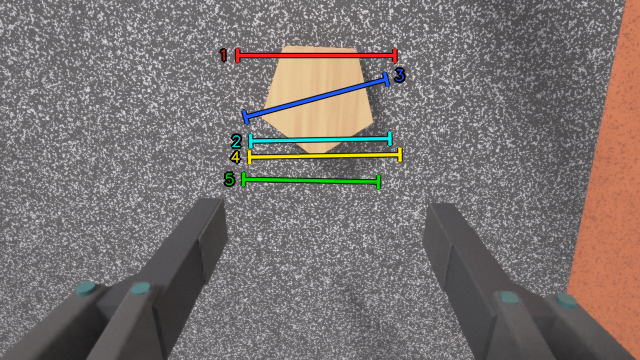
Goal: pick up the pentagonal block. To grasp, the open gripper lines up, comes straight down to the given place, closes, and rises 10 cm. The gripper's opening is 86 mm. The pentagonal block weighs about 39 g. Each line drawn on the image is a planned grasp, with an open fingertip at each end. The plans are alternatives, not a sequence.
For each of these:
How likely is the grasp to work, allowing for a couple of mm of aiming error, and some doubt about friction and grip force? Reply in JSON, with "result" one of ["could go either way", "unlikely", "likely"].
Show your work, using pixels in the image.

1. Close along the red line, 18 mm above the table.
Open fingertips: [237, 55] and [394, 55]
Way in: clear.
The fingers overlap it by 6 mm from their tips.
Width at the pads: 47 mm
Once gripped, the pads press on it about 20° from head-on.
Weight: about 39 g
Center of mass: [318, 97], 22 mm horizontally from the middle of where it's gripped
The pads can hold that.
Answer: {"result": "likely"}

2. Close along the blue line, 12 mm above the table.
Open fingertips: [245, 117] and [386, 79]
Way in: clear.
The fingers overlap it by 12 mm from their tips.
Width at the pads: 60 mm
Once gripped, the pads press on it head-on.
Weight: about 39 g
Center of mass: [318, 97], 2 mm horizontally from the middle of where it's gripped
The pads can hold that.
Answer: {"result": "likely"}
